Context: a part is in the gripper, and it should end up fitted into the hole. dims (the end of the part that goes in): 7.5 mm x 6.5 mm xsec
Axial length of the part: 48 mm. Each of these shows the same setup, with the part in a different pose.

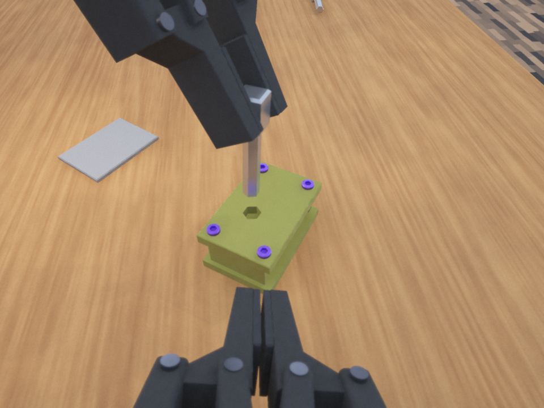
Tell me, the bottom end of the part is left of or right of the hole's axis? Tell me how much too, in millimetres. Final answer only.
Right, 0.1 mm

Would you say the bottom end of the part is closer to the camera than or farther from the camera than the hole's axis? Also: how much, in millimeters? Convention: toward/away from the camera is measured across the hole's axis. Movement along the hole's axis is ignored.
Farther, 1.5 mm

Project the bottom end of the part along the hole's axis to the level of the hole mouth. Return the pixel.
(252, 210)

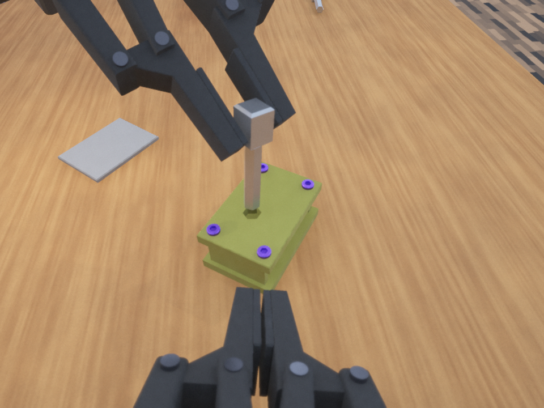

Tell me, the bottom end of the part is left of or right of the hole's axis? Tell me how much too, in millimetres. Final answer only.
0.0 mm

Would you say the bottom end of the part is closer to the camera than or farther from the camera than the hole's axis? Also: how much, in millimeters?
Closer, 3.4 mm

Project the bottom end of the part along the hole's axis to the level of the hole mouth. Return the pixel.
(252, 218)

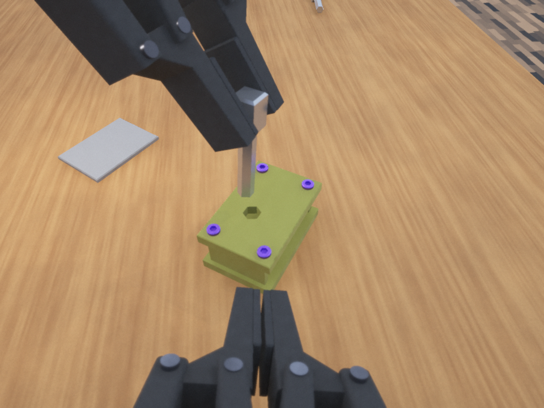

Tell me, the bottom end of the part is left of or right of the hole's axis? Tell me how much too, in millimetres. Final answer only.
Left, 2.3 mm

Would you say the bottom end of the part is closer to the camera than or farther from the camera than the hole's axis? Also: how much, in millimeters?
Farther, 3.1 mm

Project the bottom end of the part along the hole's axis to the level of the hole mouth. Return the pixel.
(246, 208)

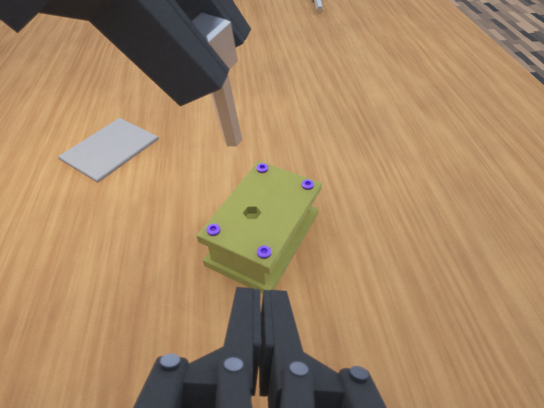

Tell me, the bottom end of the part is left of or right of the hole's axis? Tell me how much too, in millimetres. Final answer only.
Left, 5.6 mm

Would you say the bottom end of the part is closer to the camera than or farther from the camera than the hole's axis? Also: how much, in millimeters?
Farther, 2.7 mm

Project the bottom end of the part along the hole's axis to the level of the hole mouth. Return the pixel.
(239, 209)

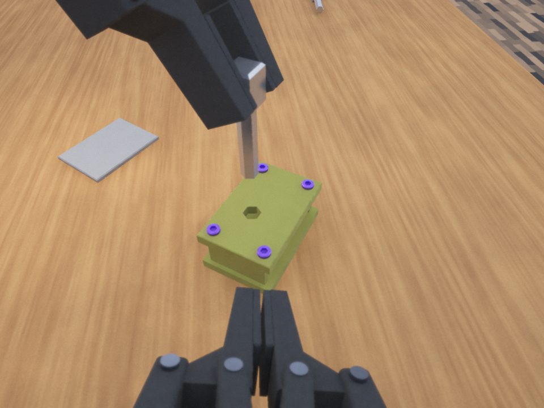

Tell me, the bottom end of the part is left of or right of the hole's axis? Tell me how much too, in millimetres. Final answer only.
0.0 mm

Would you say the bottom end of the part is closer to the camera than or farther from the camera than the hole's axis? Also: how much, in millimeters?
0.0 mm

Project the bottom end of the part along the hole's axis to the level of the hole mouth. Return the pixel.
(252, 212)
